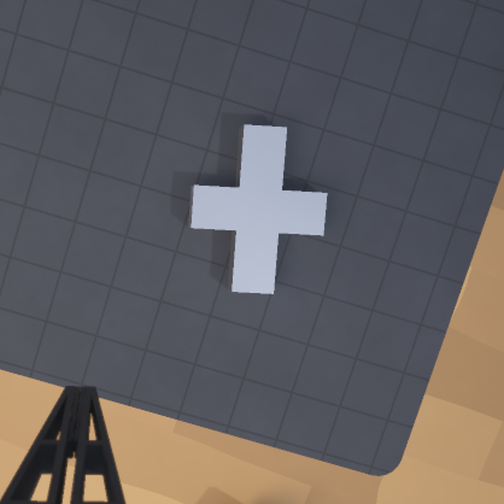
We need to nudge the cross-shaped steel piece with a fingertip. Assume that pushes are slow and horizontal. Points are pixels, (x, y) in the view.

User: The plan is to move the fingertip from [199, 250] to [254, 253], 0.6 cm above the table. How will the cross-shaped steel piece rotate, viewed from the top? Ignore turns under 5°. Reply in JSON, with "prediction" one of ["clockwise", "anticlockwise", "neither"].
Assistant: {"prediction": "anticlockwise"}
